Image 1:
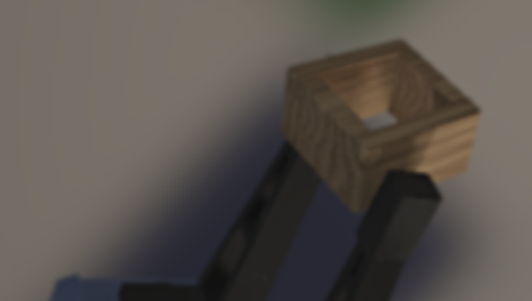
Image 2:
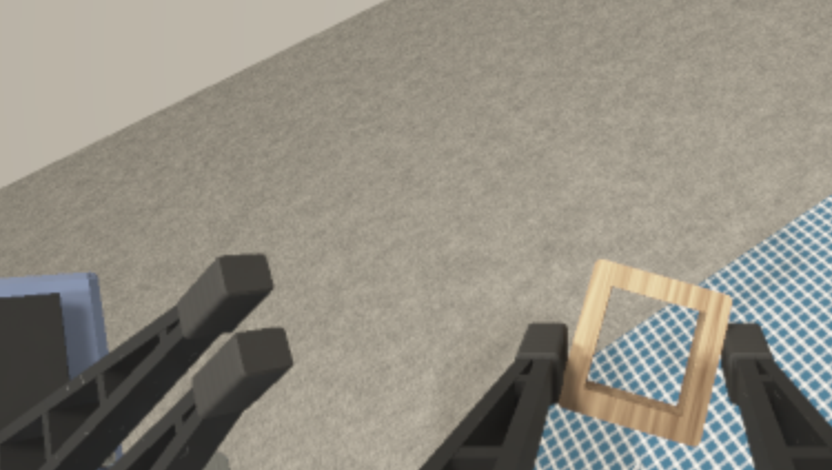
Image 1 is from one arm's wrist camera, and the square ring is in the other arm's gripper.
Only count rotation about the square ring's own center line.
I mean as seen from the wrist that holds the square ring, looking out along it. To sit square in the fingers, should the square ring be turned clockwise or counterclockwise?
Counterclockwise
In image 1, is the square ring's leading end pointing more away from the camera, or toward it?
Toward
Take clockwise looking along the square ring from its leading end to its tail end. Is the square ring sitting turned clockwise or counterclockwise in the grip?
Counterclockwise
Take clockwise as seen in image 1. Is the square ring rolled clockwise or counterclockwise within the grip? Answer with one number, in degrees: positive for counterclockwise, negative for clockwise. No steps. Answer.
15
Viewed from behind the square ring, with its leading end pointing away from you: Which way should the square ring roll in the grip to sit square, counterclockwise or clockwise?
Counterclockwise
